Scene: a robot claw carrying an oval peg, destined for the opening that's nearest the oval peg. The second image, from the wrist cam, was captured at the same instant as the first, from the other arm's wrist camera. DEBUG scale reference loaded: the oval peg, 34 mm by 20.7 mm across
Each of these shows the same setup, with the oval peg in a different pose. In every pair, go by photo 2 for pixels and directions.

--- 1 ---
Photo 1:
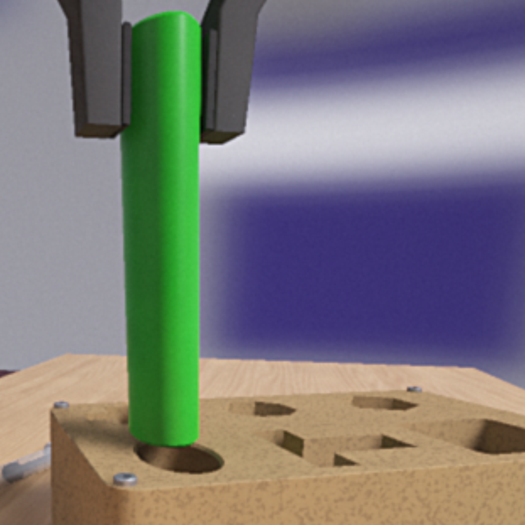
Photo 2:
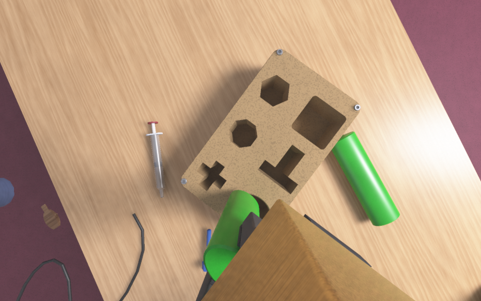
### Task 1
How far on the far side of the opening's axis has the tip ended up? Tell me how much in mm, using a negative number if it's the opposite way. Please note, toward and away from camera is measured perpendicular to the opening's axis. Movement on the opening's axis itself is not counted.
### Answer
-7
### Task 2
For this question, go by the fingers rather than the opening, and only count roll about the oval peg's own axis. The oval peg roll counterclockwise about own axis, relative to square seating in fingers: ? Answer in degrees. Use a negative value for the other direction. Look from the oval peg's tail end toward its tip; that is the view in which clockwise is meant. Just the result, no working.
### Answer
0
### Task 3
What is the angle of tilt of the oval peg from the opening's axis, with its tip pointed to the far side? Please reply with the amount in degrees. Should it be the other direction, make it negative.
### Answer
-2
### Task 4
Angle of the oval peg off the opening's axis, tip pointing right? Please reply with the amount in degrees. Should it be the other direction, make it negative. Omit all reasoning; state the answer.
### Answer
2
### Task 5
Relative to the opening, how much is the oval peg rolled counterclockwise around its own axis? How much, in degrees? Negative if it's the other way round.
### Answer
0
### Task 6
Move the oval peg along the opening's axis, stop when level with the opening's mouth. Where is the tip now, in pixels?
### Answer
(244, 201)

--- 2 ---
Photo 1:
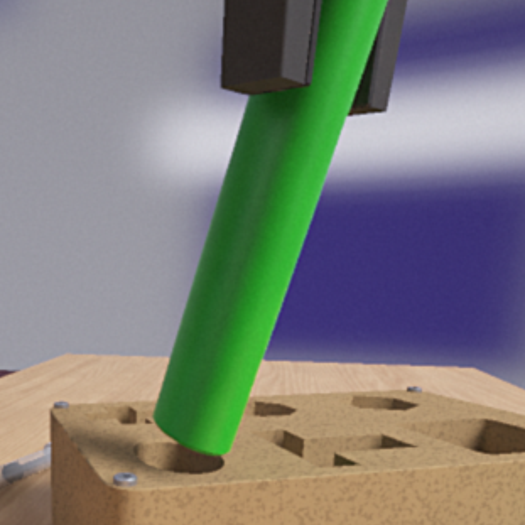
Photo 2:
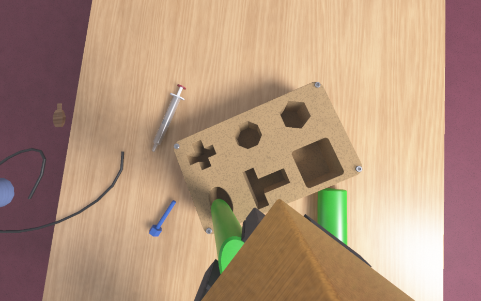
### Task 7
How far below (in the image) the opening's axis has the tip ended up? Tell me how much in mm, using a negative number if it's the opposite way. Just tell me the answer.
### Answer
10
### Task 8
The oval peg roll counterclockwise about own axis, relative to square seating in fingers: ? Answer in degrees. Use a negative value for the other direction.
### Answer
-31
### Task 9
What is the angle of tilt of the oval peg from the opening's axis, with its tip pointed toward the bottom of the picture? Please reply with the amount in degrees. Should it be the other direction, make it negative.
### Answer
0
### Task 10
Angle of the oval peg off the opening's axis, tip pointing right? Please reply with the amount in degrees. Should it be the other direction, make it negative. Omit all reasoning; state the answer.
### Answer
-15
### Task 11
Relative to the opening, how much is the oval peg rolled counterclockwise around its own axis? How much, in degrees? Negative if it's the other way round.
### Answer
0
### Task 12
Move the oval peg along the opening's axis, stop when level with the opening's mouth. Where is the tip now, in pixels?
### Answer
(223, 212)

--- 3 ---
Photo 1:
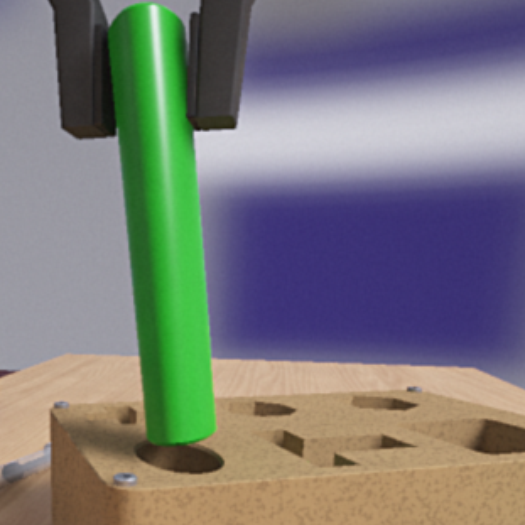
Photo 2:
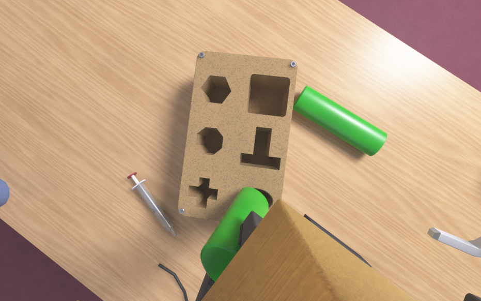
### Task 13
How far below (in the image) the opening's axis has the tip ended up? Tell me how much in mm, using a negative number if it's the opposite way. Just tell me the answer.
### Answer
-2
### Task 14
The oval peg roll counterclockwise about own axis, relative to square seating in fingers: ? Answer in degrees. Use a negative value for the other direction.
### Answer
0
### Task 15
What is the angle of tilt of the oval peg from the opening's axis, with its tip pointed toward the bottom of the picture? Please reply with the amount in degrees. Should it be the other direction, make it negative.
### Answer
-4
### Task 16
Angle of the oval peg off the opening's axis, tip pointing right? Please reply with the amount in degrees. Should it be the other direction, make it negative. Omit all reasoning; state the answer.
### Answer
7
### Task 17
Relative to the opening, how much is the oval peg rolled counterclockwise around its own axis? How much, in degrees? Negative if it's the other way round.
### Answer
-30
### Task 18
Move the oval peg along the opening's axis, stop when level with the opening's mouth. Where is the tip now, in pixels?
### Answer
(254, 198)

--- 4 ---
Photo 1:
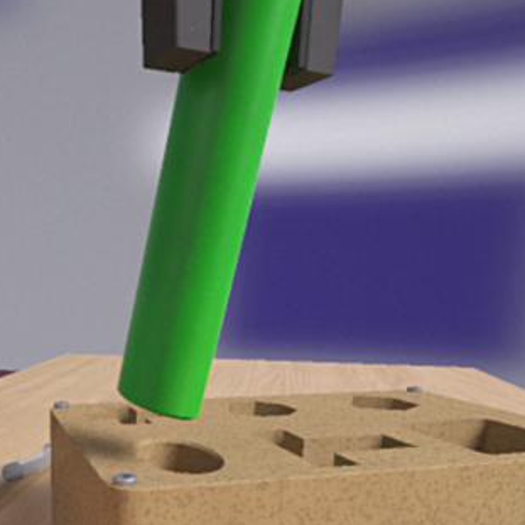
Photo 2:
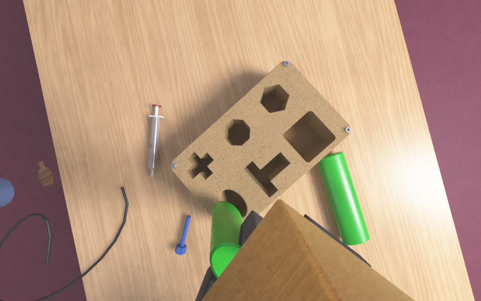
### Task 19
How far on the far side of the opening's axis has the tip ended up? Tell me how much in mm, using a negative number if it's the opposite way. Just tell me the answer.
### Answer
7
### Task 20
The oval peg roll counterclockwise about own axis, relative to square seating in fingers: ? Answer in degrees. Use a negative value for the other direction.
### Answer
0
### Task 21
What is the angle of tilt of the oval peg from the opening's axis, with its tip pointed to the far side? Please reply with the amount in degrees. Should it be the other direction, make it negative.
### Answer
7
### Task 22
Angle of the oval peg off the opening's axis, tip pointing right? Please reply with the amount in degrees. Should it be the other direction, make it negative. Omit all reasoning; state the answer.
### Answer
-8
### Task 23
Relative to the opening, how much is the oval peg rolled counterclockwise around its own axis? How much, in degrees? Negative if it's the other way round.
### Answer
11
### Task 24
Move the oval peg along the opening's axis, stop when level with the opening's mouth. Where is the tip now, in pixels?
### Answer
(228, 208)

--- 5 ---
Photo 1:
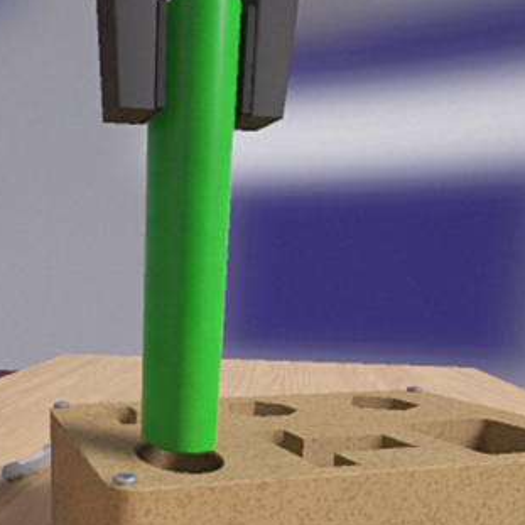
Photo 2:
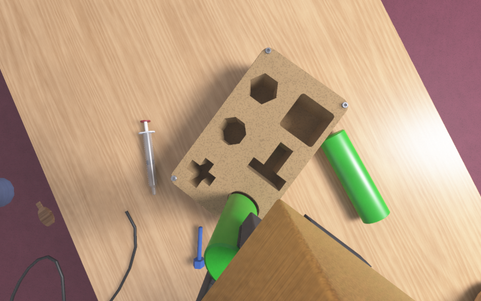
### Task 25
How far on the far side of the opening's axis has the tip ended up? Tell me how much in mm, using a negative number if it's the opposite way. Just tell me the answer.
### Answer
0
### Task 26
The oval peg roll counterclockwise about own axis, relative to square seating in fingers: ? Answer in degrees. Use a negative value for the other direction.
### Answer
0
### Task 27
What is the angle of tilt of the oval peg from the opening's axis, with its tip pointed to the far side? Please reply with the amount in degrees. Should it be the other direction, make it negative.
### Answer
0
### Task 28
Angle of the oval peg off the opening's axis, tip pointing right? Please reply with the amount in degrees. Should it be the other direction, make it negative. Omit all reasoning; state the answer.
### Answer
0
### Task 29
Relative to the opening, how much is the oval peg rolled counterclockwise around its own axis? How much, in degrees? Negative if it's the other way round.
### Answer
0
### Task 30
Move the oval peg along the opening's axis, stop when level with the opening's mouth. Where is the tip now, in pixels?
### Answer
(242, 204)

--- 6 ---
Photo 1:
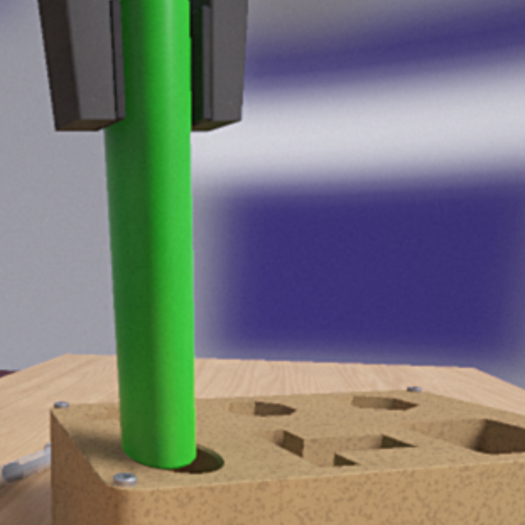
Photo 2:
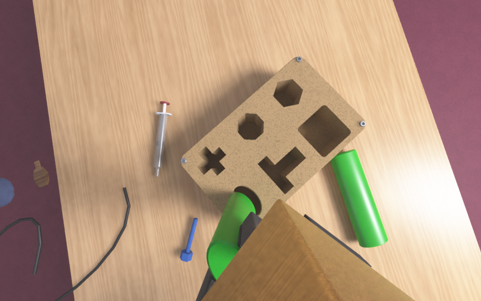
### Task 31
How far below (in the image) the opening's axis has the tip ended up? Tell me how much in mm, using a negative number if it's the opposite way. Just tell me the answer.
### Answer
5
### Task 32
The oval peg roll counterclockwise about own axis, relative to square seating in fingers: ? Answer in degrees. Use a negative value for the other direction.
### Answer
-13
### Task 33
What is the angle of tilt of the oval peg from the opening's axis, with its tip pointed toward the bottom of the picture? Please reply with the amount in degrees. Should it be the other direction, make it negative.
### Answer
-5
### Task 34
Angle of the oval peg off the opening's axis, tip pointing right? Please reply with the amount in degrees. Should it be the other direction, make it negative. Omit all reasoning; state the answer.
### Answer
2
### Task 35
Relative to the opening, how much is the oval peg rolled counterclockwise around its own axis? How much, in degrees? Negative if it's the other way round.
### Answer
-1
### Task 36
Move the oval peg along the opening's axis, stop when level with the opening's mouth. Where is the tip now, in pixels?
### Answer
(242, 205)
